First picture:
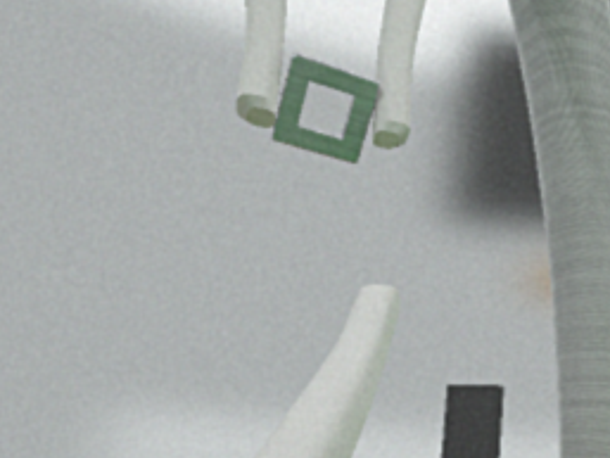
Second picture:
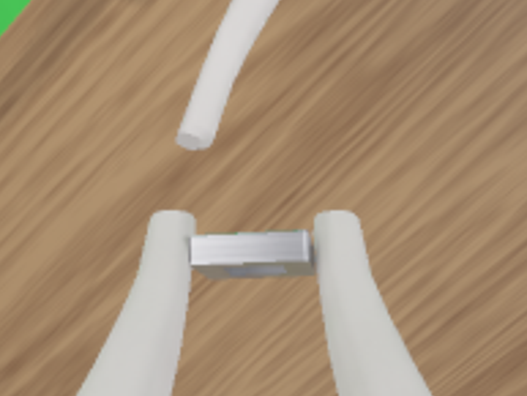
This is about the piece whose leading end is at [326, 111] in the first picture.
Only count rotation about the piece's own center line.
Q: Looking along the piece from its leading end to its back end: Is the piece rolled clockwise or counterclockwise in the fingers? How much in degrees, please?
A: 7.3 degrees clockwise
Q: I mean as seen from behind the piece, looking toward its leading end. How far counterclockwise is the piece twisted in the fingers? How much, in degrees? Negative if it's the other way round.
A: 7.3
